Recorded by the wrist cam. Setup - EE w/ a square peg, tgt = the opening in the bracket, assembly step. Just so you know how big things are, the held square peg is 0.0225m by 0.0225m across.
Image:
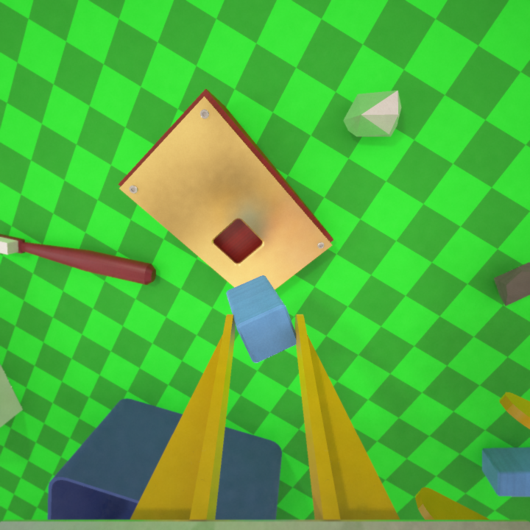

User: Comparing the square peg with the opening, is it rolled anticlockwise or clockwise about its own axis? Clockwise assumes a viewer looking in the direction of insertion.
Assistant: clockwise
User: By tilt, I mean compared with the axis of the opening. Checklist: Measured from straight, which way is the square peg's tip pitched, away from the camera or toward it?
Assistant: The tip is pitched 8° away from the camera.
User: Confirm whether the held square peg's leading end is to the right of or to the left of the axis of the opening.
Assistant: right
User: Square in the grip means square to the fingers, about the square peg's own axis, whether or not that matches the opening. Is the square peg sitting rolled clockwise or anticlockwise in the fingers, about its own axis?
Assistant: anticlockwise
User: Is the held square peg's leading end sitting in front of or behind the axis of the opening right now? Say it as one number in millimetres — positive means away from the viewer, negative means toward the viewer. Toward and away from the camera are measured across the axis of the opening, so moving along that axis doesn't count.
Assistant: 14
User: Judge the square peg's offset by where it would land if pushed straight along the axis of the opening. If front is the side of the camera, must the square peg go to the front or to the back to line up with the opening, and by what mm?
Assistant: To the front, 14 mm.
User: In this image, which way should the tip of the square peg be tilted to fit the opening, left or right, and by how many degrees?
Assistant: Right, 10 degrees
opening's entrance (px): (238, 243)
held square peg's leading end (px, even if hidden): (252, 299)
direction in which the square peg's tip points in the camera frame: [-0.25, -0.35, 0.91]
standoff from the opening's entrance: 40 mm
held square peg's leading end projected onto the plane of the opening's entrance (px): (249, 262)
